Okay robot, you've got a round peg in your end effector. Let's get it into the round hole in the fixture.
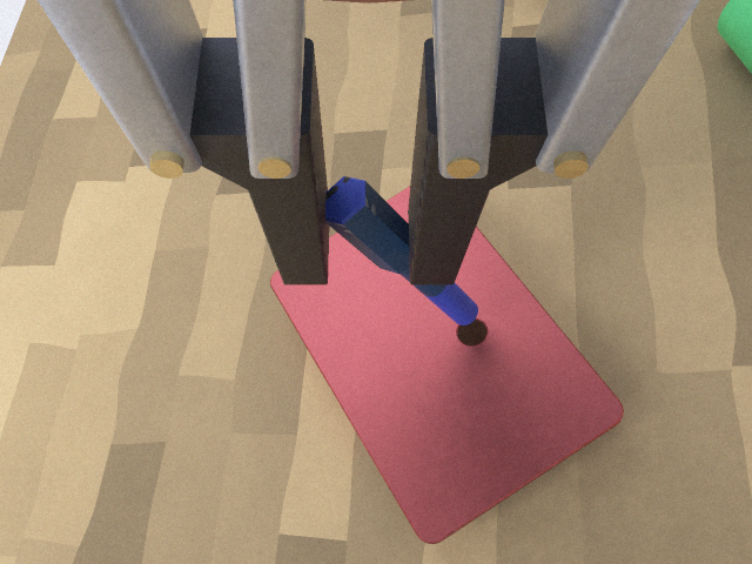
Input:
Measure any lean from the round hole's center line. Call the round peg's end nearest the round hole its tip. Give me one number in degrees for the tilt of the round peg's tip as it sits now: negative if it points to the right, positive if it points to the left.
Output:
-16°

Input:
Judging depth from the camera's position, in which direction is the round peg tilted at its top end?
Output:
Away from the camera's position

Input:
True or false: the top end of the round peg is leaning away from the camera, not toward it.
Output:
True

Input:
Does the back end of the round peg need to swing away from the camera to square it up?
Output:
No

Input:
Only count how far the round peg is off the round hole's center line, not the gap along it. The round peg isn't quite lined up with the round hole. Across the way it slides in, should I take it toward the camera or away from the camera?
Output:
toward

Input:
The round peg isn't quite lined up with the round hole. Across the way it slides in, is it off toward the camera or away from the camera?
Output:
away

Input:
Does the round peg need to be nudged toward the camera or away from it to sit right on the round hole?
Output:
Toward it
